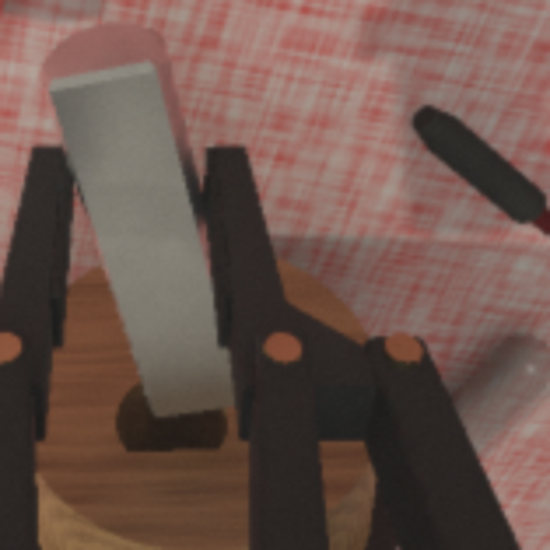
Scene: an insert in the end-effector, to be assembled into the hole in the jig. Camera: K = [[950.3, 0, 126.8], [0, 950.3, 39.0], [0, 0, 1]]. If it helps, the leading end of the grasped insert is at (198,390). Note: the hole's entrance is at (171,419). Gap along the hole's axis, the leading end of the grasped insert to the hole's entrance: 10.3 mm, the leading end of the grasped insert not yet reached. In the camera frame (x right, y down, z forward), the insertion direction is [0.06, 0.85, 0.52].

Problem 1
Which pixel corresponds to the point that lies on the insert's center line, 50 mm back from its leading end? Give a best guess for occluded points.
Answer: (143,201)

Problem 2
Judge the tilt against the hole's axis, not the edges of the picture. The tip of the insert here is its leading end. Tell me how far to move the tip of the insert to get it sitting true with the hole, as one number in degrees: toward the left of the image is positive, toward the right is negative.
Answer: 10°

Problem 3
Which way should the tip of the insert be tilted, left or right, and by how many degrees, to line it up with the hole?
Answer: Left, 10 degrees

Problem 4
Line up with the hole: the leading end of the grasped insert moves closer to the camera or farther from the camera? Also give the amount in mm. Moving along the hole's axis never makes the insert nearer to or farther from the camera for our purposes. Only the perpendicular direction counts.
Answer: Farther, 1.0 mm
